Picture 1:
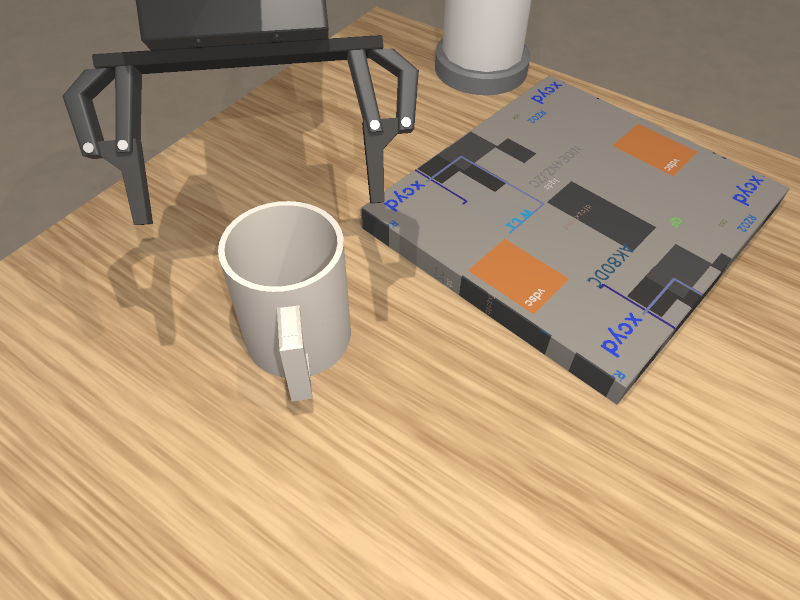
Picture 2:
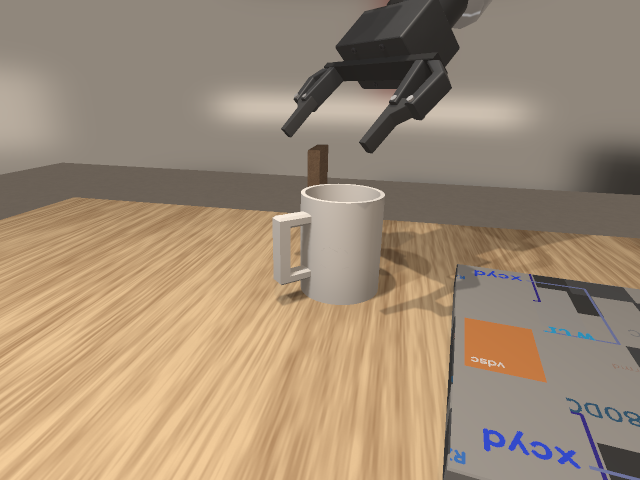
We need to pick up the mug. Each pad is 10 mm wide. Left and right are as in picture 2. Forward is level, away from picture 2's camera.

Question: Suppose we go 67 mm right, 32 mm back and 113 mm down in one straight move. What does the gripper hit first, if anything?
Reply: The mug
